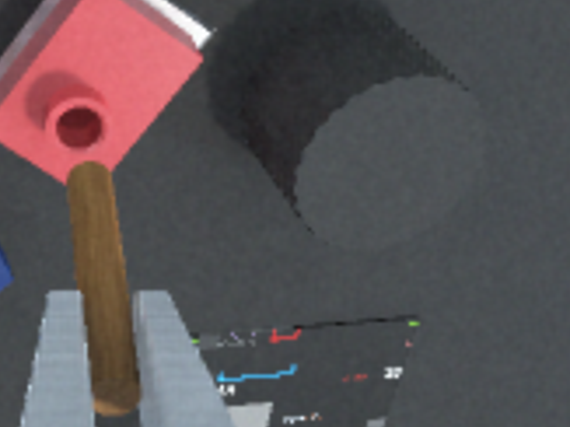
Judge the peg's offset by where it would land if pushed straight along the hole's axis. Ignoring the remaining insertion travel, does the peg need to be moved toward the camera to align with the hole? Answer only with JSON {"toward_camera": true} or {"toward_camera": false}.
{"toward_camera": false}
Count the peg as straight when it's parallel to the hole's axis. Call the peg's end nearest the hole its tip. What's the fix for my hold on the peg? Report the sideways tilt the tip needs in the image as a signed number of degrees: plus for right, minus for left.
-3°
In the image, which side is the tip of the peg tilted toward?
Right
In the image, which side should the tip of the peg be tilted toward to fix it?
Left
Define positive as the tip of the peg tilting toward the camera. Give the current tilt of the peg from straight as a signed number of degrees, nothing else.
11
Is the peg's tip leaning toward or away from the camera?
It's leaning toward the camera.
